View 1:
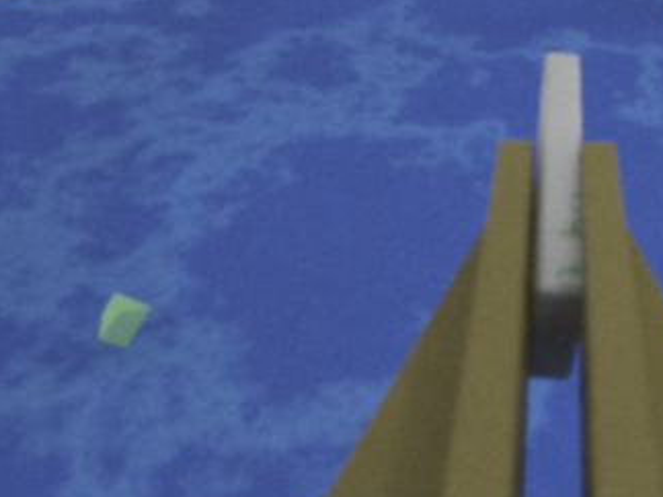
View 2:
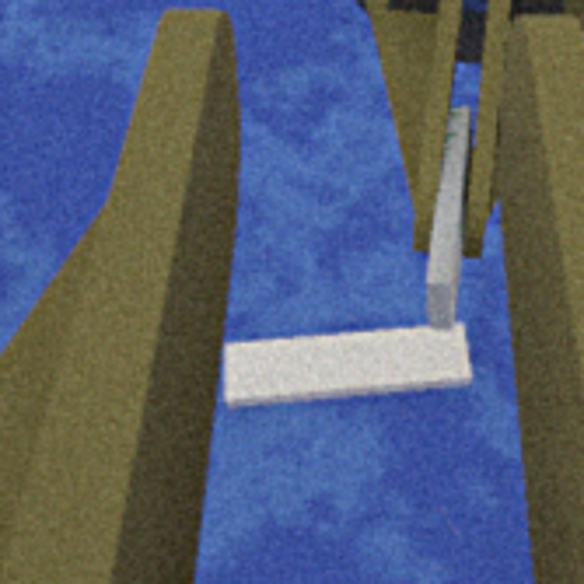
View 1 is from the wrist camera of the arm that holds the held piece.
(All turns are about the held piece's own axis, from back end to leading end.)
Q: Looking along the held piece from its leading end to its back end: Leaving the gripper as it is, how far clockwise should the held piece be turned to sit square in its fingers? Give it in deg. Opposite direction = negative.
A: 4.5

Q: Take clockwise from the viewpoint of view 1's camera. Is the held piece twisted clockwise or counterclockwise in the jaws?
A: clockwise

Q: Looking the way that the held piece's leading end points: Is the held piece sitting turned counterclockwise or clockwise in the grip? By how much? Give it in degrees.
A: clockwise, 4.5°

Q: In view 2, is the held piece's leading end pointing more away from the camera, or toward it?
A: toward

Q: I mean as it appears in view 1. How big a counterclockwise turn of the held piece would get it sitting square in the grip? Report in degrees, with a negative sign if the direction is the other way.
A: 4.5
